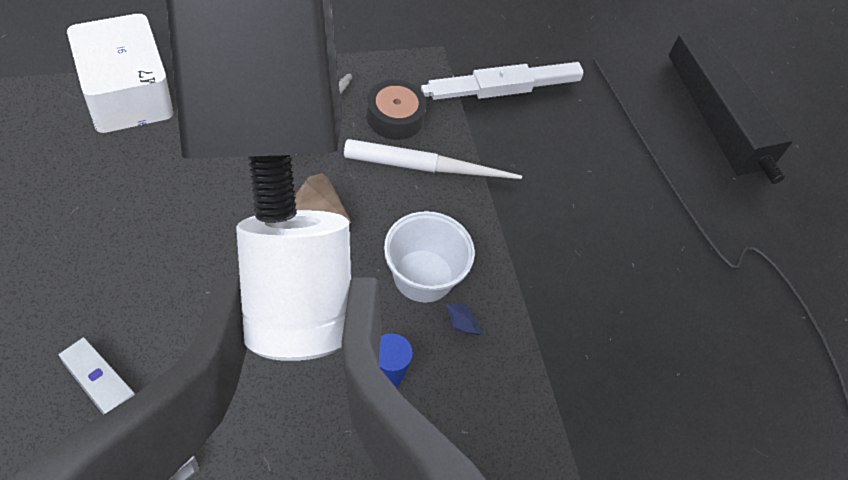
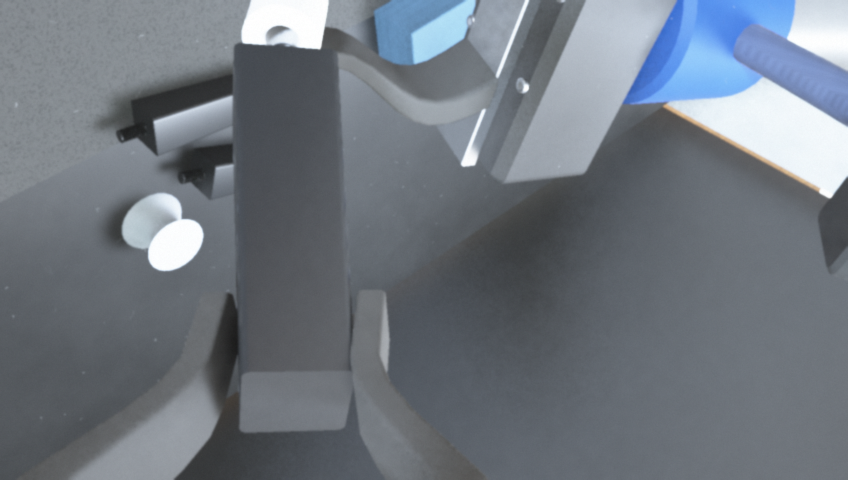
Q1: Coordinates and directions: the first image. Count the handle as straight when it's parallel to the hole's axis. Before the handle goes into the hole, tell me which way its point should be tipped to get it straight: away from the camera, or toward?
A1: Toward
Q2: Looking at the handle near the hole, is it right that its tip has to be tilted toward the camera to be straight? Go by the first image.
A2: Yes
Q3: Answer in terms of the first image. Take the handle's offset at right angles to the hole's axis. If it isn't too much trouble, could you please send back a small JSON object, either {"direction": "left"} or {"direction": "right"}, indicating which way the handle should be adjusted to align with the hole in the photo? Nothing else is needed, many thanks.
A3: {"direction": "right"}
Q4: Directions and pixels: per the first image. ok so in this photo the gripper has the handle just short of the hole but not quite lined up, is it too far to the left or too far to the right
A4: too far to the left
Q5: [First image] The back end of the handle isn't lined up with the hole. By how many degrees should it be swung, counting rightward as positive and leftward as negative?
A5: +2°
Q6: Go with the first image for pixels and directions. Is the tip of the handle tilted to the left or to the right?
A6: The tip is tilted to the right.
